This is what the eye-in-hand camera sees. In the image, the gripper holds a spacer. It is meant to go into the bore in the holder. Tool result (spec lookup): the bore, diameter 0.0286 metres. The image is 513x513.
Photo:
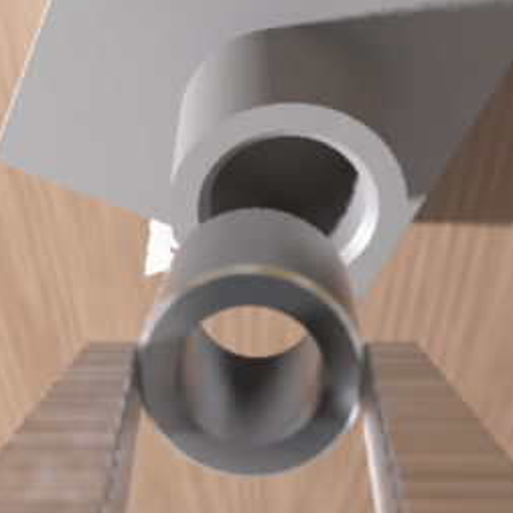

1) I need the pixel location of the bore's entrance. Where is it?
x=287, y=211

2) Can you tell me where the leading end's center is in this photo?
x=256, y=299

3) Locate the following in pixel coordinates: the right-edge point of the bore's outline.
x=367, y=207

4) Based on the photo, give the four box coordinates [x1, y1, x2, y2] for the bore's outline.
[208, 140, 366, 276]

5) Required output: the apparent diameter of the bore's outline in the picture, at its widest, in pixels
158

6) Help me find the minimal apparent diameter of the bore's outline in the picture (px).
134

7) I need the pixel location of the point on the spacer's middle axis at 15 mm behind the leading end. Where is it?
x=253, y=338

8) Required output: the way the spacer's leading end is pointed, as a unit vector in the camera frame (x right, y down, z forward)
[0.03, -0.23, 0.97]

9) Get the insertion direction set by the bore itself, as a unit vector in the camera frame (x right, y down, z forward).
[-0.01, -0.51, 0.86]

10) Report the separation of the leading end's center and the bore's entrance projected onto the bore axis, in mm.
33.4

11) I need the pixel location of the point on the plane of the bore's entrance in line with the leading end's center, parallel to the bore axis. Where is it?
x=254, y=186

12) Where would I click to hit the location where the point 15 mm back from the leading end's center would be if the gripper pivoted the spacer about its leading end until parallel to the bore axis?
x=257, y=367

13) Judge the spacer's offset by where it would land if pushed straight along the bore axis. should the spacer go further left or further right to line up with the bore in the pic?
further right

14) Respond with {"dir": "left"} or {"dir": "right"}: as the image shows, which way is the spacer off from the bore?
{"dir": "left"}

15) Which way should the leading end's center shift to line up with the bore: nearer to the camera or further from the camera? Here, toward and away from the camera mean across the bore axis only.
Further

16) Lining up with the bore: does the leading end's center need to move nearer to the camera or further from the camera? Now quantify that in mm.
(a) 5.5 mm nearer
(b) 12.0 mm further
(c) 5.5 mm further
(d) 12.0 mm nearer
c

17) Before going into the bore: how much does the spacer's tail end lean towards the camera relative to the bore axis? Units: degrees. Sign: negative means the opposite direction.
+17

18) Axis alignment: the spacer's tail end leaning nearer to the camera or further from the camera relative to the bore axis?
Nearer
